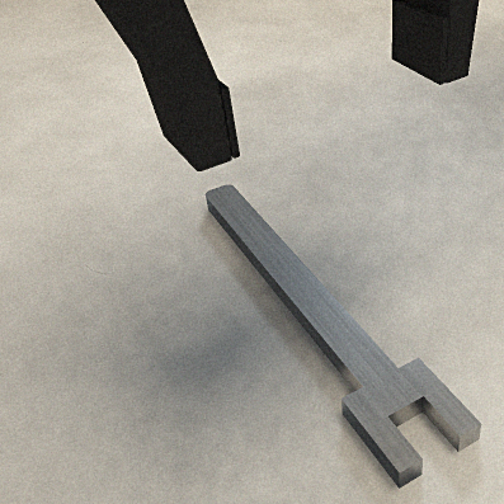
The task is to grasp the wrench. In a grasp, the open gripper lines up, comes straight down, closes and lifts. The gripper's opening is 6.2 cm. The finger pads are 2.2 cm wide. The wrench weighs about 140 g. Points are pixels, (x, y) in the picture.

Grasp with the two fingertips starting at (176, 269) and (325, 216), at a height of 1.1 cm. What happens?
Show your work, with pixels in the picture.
Way in: clear.
Between the pads: nothing. They close 0.4 cm short of it.
Answer: The fingers miss it, and close on air.
